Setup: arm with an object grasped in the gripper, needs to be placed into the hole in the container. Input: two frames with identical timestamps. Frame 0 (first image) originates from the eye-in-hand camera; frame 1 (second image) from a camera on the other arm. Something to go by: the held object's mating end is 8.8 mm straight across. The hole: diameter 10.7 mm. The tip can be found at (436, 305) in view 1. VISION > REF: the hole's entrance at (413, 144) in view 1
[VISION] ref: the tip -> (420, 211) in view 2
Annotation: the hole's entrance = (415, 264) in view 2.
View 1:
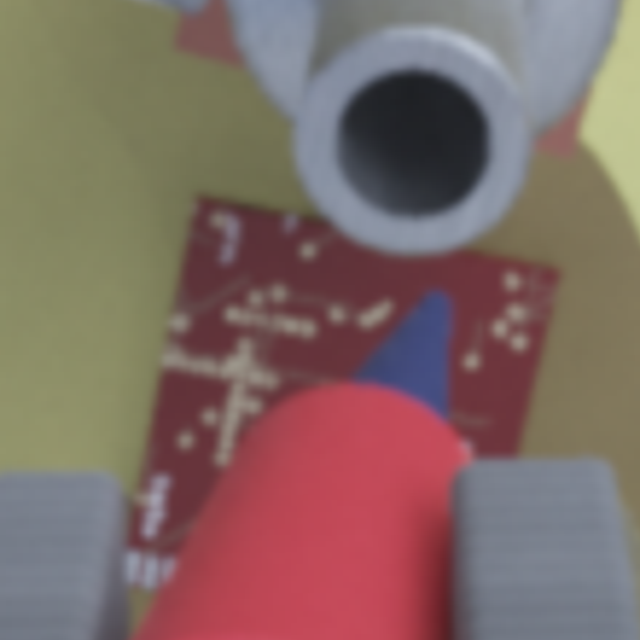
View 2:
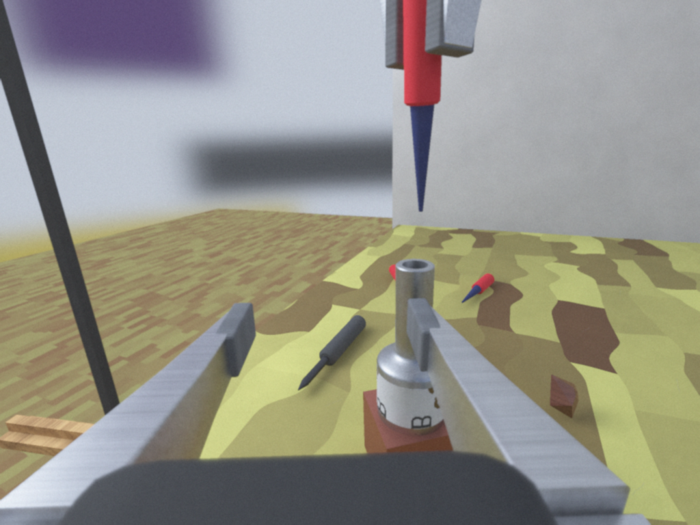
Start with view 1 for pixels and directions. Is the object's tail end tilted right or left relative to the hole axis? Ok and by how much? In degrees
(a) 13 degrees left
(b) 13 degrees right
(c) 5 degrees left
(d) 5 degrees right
c
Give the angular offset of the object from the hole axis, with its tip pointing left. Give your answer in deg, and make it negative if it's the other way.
-5
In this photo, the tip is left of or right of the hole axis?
Right
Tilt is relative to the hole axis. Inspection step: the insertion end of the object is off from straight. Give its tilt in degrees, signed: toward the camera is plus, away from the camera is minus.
-5°
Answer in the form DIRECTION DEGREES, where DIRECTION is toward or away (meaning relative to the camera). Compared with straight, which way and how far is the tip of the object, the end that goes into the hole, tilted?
away 5
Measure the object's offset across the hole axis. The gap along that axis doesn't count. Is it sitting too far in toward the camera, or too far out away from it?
Too far out away from it
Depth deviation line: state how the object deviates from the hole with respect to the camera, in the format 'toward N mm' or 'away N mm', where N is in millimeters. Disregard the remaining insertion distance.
away 4 mm
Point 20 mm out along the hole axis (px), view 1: (406, 237)
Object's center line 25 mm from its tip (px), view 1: (389, 420)
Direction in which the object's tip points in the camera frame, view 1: [0.09, -0.19, 0.98]
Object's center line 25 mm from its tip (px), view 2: (421, 147)
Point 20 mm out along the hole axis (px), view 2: (416, 217)
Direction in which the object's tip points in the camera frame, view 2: [0.07, 0.90, 0.43]
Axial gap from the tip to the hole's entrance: 22 mm
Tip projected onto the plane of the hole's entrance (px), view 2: (419, 261)
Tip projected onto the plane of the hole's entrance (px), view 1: (440, 197)
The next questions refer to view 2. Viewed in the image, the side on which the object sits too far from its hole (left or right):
Right
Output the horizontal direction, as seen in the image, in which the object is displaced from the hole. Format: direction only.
right
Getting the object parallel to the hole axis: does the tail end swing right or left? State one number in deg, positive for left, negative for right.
-1
